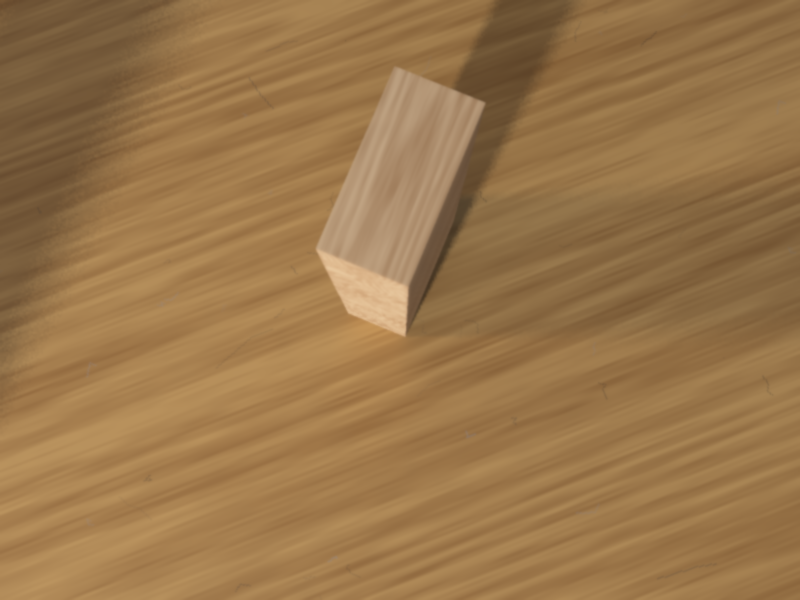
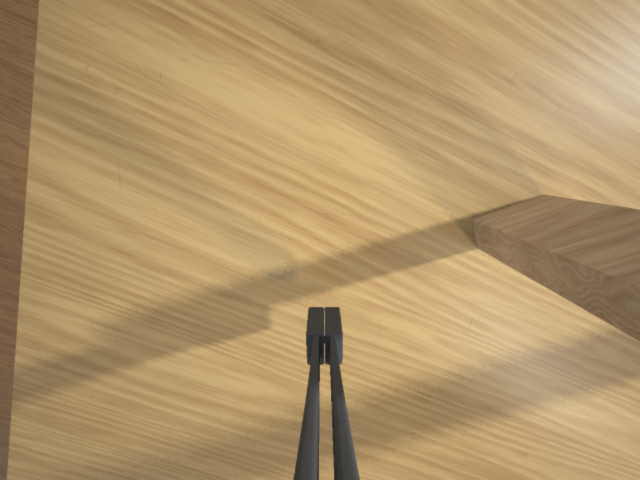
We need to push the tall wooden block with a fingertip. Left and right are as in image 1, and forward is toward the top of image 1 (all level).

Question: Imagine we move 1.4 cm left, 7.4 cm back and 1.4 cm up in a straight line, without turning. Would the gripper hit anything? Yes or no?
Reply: No
